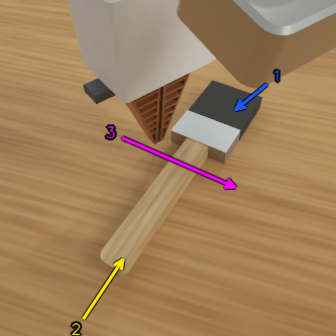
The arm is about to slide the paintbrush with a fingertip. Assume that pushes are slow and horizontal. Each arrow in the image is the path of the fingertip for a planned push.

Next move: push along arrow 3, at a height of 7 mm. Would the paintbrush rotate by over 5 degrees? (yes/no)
yes
